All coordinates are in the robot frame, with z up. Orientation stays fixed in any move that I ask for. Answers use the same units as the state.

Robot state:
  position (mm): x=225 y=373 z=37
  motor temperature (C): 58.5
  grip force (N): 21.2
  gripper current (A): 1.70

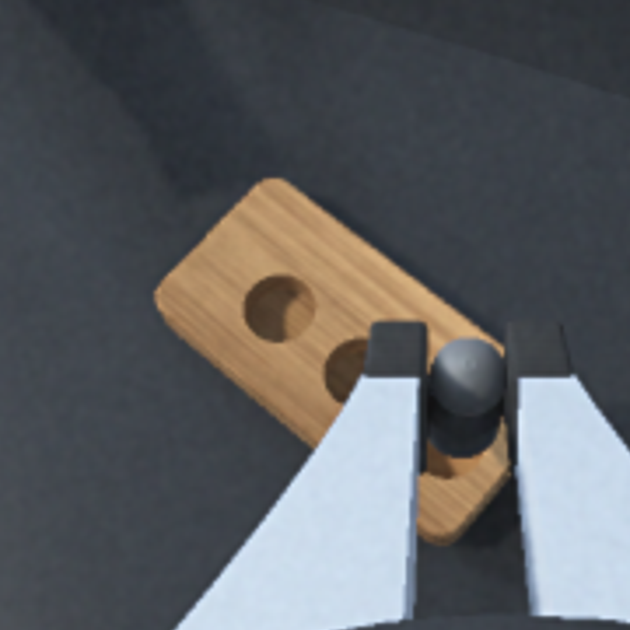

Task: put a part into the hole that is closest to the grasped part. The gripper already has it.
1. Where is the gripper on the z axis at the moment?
37 mm
